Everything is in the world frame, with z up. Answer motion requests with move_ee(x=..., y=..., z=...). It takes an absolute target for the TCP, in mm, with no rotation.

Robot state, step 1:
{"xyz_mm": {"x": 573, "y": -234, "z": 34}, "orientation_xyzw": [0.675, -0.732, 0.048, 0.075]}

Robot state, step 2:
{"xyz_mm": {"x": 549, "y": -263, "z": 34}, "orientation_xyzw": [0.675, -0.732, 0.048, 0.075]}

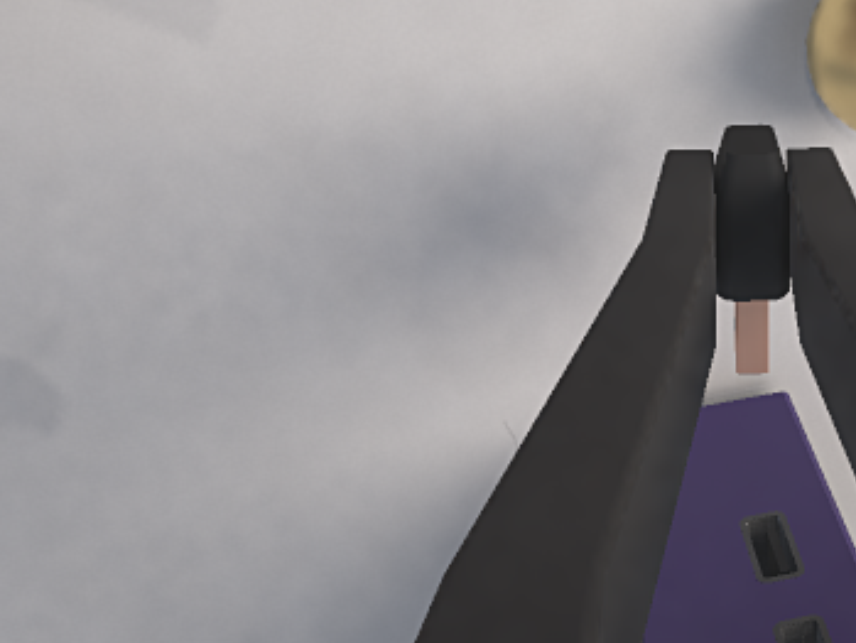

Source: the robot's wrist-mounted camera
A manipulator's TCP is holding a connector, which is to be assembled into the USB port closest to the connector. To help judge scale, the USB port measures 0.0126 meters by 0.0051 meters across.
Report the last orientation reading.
[0.675, -0.732, 0.048, 0.075]
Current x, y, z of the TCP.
{"x": 549, "y": -263, "z": 34}
